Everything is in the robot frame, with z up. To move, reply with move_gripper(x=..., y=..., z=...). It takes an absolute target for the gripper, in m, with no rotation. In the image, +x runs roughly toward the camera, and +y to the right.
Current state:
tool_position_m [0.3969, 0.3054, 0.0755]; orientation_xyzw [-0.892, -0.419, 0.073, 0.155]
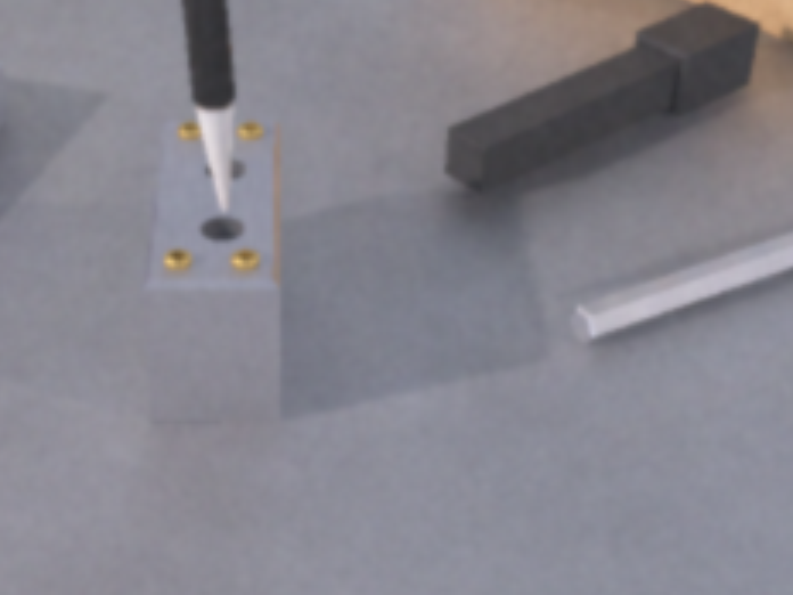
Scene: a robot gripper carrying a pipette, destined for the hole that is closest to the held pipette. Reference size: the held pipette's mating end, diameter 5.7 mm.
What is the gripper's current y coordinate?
0.3054

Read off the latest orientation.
[-0.892, -0.419, 0.073, 0.155]

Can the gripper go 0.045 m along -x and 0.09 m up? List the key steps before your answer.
Now at [0.3969, 0.3054, 0.0755]
Move by [-0.0450, 0.0000, 0.0900]
x: 0.3969 - 0.0450 = 0.3519
y: 0.3054 + 0.0000 = 0.3054
z: 0.0755 + 0.0900 = 0.1655
Answer: move_gripper(x=0.3519, y=0.3054, z=0.1655)

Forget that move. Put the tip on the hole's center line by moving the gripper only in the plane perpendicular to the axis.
move_gripper(x=0.3943, y=0.3048, z=0.0755)
